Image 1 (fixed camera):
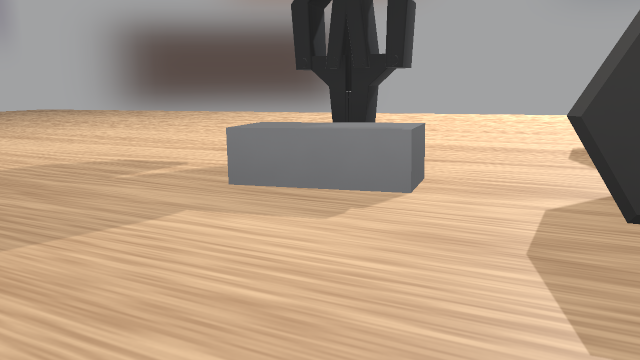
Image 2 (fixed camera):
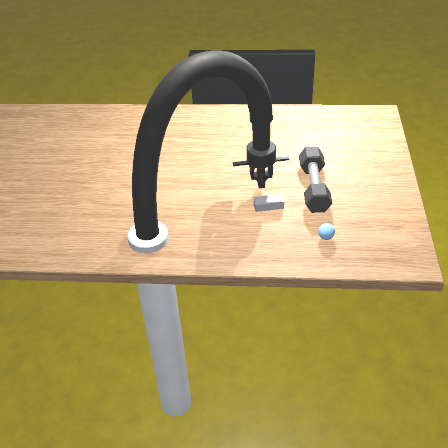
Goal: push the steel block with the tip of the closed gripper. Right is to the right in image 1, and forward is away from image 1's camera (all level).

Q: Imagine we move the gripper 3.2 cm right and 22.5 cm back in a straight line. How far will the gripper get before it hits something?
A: About 4.3 cm
